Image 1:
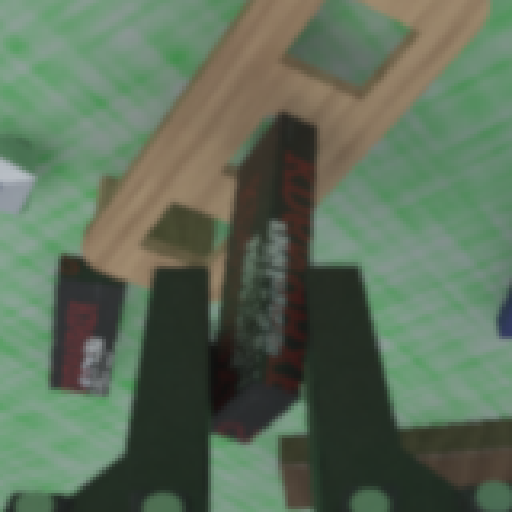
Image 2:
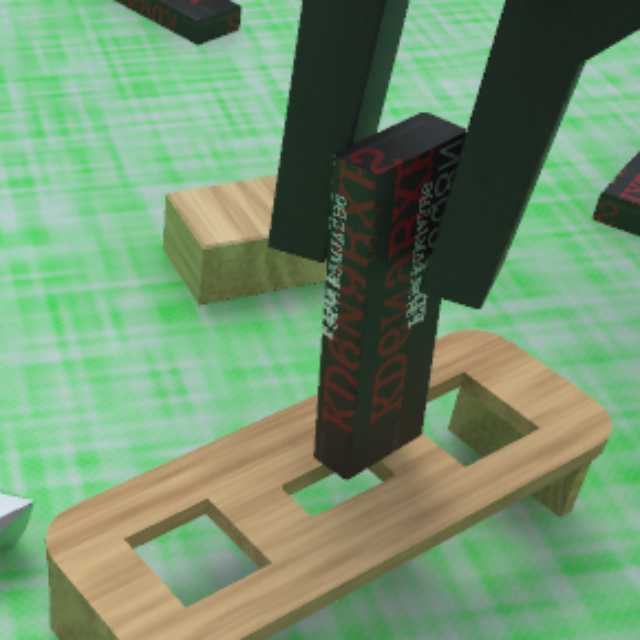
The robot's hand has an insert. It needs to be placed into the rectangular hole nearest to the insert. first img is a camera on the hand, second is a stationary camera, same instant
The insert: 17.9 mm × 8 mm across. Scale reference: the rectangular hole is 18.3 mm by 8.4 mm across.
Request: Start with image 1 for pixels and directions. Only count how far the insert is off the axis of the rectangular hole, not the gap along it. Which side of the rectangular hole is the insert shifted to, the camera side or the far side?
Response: The camera side, 5 mm.
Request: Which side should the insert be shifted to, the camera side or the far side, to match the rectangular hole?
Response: The far side, 5 mm.
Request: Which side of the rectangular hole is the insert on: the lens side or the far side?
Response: the lens side
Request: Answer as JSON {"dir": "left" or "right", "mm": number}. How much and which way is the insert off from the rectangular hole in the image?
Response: {"dir": "right", "mm": 3}
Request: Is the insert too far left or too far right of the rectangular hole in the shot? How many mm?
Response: Right, 3 mm
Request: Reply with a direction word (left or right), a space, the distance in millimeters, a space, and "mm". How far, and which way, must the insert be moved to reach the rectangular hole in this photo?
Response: left 3 mm
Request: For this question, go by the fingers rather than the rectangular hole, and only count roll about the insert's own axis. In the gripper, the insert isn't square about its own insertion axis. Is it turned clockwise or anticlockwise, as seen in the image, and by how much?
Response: clockwise, 27°
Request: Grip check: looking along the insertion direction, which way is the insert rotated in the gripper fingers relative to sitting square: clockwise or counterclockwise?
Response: Clockwise
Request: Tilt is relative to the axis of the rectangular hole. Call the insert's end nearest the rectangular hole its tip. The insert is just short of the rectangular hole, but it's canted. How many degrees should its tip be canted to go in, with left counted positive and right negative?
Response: +5°
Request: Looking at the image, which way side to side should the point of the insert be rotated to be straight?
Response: Left
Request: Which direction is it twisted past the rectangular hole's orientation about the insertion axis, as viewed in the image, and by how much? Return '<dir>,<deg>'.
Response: counterclockwise,3
